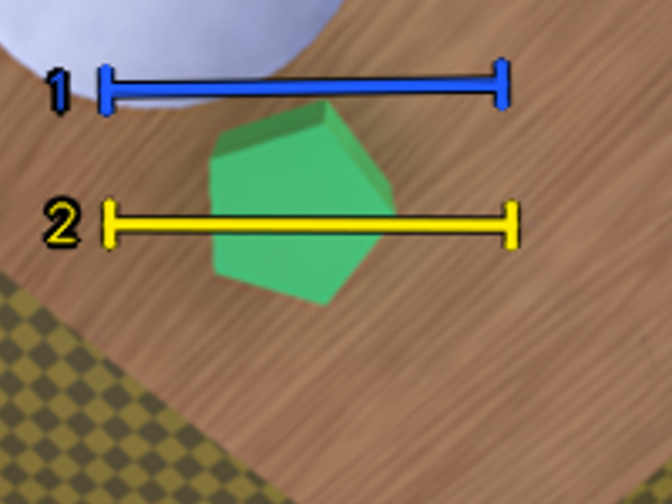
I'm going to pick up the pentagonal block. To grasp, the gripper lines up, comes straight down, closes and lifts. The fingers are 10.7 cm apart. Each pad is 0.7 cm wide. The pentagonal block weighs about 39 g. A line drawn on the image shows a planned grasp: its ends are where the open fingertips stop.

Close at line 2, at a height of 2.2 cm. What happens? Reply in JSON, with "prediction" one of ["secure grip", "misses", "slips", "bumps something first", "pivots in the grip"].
{"prediction": "secure grip"}
